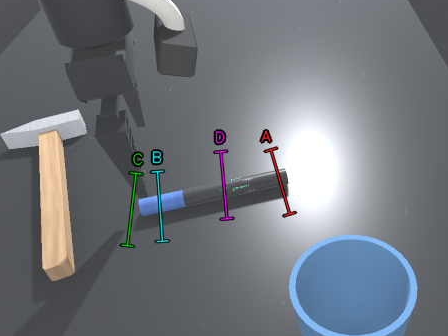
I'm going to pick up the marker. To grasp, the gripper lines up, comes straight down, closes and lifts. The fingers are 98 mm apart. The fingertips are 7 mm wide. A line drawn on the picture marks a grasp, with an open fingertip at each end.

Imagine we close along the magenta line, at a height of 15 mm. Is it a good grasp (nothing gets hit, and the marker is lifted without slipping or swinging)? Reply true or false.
false
